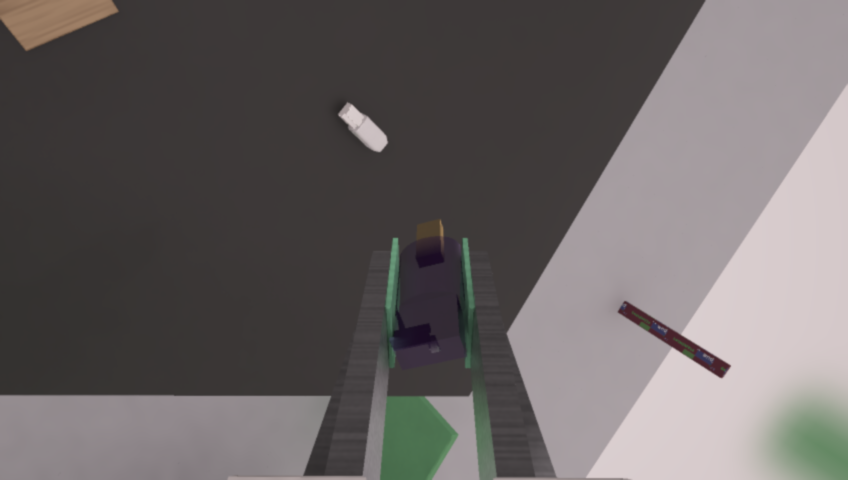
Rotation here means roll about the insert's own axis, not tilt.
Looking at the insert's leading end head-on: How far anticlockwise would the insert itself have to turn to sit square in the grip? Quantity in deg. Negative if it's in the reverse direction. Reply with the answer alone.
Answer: 16.5
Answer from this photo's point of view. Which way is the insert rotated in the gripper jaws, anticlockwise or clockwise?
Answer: anticlockwise
